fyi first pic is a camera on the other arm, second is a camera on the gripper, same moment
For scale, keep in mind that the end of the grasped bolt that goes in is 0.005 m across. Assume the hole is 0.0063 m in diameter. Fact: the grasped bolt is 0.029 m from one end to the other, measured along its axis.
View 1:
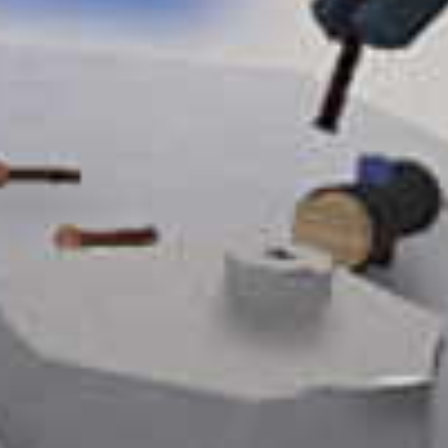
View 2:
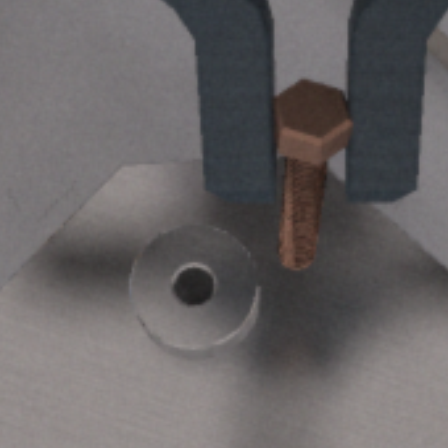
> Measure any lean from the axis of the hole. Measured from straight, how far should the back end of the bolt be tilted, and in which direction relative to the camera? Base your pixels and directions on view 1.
5°, toward the camera
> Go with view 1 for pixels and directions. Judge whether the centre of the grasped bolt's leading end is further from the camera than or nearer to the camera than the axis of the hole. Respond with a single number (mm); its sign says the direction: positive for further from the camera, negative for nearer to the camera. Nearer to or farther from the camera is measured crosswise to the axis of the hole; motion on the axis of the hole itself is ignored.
-15.3
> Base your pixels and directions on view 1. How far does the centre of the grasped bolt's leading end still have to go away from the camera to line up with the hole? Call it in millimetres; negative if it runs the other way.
15.3
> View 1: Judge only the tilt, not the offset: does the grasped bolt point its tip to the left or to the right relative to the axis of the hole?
Left
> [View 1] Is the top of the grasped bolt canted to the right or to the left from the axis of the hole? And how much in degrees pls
Right, 12°
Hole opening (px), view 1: (280, 254)
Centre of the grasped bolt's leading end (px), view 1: (323, 130)
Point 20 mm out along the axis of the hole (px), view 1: (293, 149)
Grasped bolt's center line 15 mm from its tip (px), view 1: (352, 48)
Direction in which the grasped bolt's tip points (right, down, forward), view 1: [-0.32, 0.95, 0.01]
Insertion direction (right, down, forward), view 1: [-0.11, 0.99, 0.08]
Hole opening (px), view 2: (193, 285)
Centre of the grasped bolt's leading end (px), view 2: (296, 254)
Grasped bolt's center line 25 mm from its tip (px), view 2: (309, 133)
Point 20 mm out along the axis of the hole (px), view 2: (181, 243)
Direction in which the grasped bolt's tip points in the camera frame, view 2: [-0.07, 0.42, 0.91]
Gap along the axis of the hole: 26.3 mm
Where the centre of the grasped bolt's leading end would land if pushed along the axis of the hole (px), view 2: (293, 307)
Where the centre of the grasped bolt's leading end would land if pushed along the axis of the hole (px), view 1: (305, 279)
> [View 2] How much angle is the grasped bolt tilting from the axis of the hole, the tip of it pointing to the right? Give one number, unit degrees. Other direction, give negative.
-4
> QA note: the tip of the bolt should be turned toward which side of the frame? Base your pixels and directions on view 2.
Right
